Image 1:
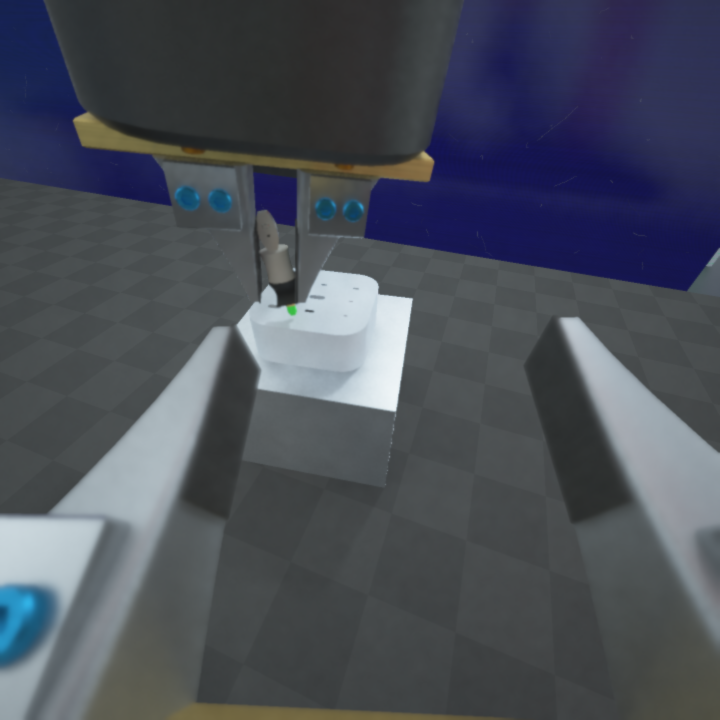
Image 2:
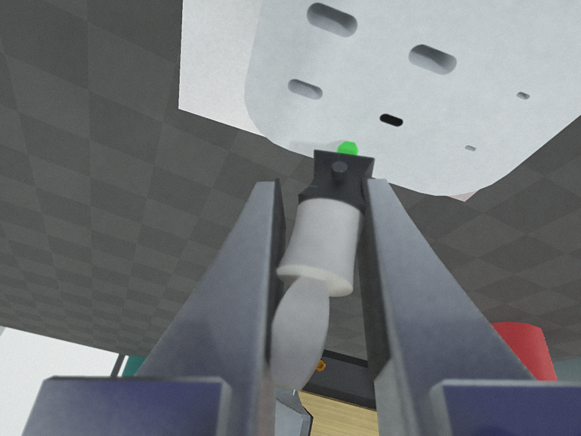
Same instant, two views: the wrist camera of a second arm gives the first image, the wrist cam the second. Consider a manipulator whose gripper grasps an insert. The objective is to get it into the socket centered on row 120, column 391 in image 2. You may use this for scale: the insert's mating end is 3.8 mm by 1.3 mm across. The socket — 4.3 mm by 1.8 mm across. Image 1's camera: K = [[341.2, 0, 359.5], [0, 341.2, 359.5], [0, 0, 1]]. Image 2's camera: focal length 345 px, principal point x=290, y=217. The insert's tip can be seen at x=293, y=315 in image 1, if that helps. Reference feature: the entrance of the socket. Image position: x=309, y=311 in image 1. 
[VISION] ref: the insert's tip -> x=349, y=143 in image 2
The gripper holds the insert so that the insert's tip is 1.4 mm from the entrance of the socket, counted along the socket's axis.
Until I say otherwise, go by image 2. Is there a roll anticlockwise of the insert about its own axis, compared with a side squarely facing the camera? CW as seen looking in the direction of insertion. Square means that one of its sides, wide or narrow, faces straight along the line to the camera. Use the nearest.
Yes
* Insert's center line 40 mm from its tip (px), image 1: x=263, y=216
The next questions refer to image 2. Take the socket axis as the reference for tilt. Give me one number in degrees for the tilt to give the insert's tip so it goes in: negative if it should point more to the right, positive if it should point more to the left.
+8°
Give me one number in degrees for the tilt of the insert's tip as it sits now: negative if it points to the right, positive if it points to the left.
-8°
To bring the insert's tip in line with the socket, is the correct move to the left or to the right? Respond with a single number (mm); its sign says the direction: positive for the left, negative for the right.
-7.1
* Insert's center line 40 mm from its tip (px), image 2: x=289, y=371
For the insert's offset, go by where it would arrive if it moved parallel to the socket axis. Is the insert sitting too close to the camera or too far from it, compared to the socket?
Too far
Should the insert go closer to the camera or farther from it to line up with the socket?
Closer
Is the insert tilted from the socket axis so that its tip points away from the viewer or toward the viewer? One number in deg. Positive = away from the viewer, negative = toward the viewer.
2
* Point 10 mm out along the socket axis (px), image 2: x=394, y=161
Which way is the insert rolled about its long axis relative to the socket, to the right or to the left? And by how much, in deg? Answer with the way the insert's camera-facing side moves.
Left, 21°
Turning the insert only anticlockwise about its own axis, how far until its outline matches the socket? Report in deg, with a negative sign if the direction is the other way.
-21
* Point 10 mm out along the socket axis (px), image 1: x=307, y=290
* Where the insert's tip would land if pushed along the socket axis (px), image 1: x=293, y=317
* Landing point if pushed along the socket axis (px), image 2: x=350, y=137
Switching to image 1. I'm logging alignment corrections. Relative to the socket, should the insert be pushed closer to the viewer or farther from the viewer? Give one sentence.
It should be pushed farther from the viewer.
